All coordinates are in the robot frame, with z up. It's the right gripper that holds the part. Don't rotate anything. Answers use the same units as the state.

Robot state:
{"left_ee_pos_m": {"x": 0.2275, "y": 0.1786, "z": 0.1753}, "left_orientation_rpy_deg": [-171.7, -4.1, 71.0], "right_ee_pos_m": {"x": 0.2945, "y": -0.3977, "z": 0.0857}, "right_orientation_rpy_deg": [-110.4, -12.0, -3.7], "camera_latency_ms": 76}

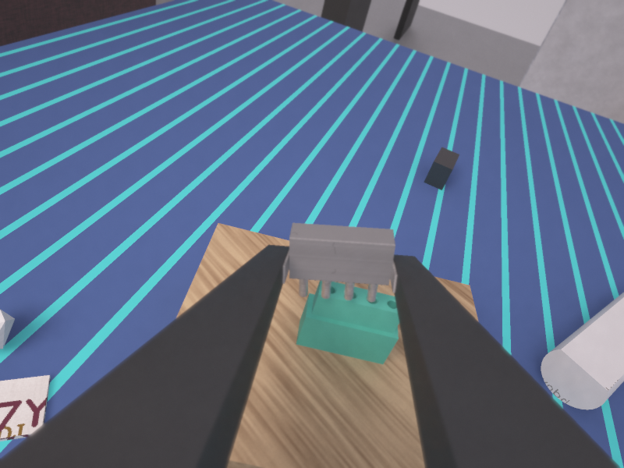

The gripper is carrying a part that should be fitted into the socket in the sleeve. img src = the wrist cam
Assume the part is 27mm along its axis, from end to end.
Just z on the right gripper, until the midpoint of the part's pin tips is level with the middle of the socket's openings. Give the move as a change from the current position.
{"x": 0.0000, "y": 0.0000, "z": -0.0030}
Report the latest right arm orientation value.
[-110.4, -12.0, -3.7]
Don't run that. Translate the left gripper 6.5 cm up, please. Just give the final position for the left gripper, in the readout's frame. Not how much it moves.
{"x": 0.2275, "y": 0.1786, "z": 0.2403}
